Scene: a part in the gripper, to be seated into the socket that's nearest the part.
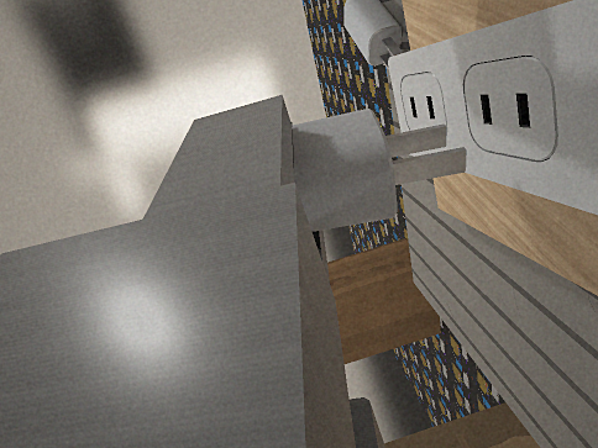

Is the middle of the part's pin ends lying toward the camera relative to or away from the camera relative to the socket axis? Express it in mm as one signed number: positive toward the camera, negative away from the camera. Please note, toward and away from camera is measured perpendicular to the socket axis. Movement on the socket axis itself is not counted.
-2.3
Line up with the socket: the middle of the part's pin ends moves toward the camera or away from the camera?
Toward
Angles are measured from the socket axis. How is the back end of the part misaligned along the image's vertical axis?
Tilted up
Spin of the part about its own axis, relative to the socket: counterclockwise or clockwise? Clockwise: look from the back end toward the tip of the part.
Clockwise
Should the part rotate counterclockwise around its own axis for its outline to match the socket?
Yes
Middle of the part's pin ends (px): [455, 146]
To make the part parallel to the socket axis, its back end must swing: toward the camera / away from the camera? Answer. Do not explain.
Toward
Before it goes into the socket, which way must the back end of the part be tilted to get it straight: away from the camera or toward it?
The back end must be tilted 11° toward the camera.
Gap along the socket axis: 13.1 mm
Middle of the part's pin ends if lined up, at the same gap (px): [454, 124]
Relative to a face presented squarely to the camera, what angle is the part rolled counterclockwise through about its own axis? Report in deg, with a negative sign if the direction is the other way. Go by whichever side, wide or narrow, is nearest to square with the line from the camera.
-33
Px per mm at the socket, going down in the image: 4.0
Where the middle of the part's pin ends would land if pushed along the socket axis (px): [503, 132]
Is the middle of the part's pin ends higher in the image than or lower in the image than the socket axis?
Lower
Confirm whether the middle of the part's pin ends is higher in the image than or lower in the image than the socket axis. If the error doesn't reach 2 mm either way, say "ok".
Lower
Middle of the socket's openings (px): [503, 109]
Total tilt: 12°
